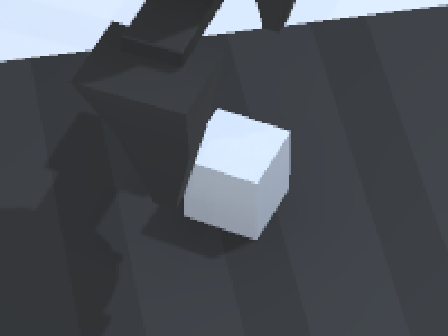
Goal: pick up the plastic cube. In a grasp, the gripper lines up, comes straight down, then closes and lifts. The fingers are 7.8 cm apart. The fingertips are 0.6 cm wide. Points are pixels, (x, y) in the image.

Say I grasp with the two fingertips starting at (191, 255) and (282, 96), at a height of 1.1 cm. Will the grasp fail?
No
